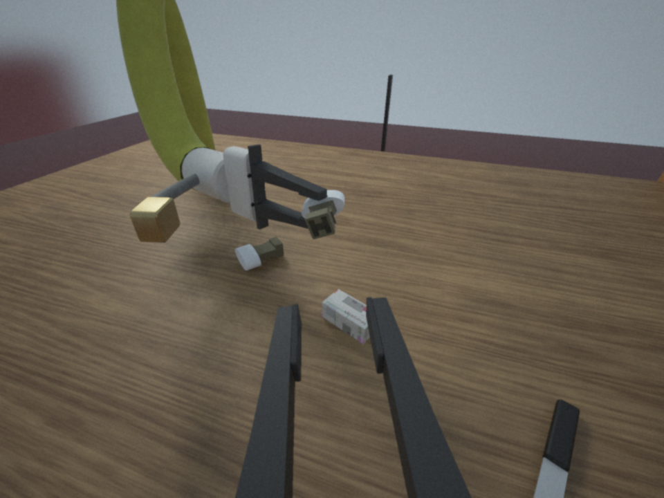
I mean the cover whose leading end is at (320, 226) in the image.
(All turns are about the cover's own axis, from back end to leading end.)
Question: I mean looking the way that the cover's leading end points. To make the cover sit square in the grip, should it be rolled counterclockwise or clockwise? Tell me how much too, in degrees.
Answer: counterclockwise, 19 degrees
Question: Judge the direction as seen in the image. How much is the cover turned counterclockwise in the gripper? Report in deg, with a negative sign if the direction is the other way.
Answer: 19
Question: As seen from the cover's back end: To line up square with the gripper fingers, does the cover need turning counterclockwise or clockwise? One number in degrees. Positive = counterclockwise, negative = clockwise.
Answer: 19
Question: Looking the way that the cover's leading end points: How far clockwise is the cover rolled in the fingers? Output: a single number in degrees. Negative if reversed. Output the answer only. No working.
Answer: 19
